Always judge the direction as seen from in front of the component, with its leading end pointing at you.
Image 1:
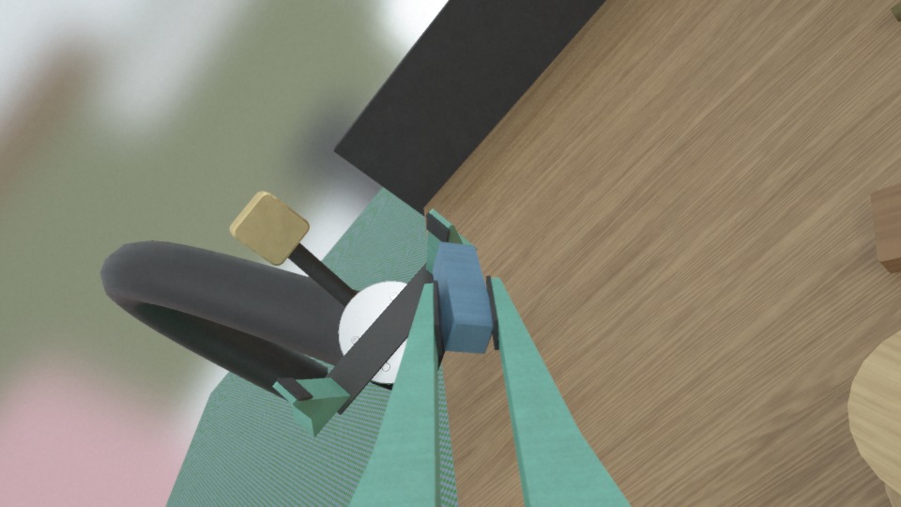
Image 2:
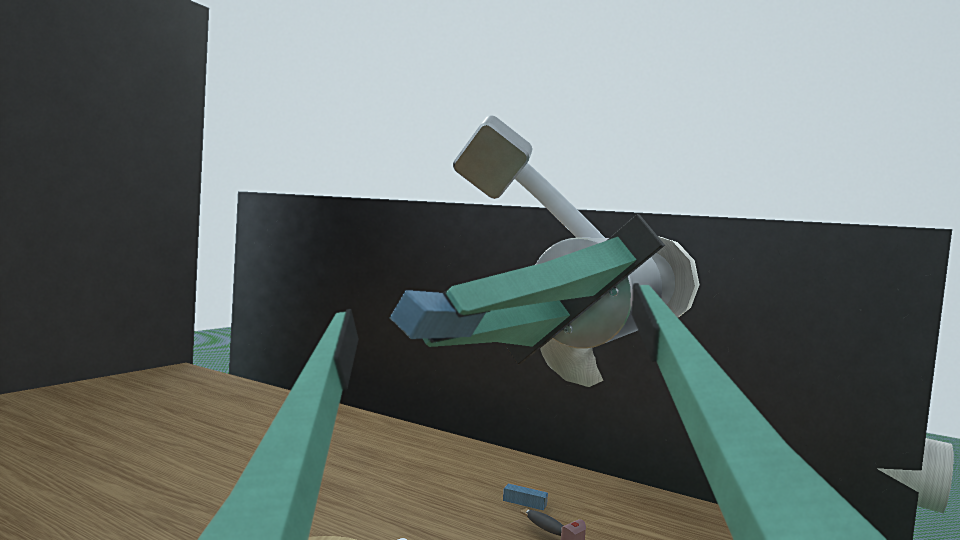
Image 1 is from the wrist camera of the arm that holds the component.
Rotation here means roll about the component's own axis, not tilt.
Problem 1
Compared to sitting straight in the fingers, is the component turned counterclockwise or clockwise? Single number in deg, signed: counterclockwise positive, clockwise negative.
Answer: 17
